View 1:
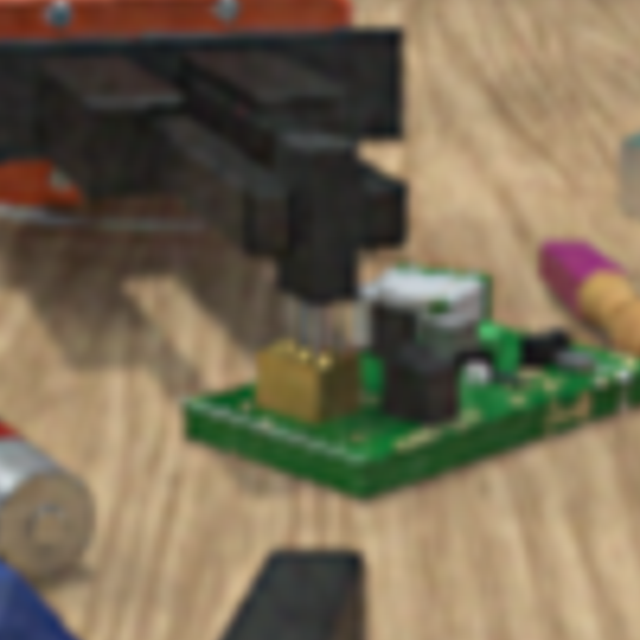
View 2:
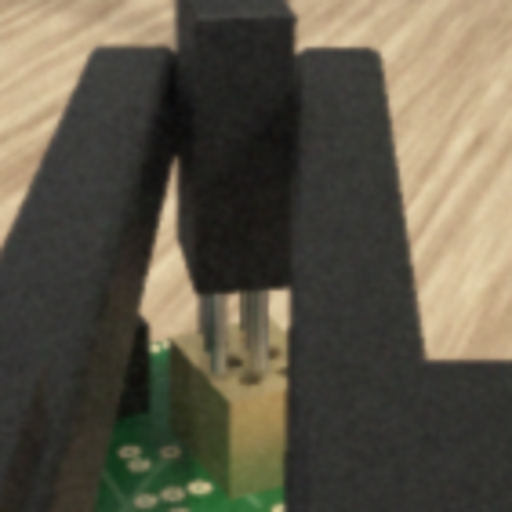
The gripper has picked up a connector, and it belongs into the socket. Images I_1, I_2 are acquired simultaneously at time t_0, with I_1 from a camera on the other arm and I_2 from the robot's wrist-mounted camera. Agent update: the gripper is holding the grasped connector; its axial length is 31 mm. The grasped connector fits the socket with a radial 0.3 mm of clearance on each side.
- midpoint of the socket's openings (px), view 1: (308, 352)
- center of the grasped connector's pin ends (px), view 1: (317, 345)
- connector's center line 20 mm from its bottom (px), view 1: (318, 212)
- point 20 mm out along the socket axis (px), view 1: (308, 219)
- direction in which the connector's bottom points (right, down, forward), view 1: [-0.05, 0.96, 0.29]
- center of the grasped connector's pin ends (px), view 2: (233, 348)
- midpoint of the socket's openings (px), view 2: (250, 357)
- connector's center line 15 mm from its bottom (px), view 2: (233, 179)
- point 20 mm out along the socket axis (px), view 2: (252, 130)
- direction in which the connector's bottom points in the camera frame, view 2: [-0.02, 0.98, 0.20]
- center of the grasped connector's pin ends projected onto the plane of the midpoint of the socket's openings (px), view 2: (232, 358)
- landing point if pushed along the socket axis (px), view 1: (317, 351)
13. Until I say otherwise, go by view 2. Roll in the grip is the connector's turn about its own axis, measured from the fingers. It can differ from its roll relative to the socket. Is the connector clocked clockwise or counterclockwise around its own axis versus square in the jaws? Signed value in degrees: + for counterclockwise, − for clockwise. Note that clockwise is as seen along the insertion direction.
11
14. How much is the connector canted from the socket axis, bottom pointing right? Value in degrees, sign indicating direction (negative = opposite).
0
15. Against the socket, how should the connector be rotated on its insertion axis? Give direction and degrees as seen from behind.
Anticlockwise 15°
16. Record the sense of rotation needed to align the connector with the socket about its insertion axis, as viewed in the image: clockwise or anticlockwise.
anticlockwise
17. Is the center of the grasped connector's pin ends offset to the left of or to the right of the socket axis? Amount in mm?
1.5 mm left
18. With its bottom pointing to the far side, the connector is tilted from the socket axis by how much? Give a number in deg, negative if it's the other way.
0
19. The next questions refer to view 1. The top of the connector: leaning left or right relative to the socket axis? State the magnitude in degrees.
0 degrees
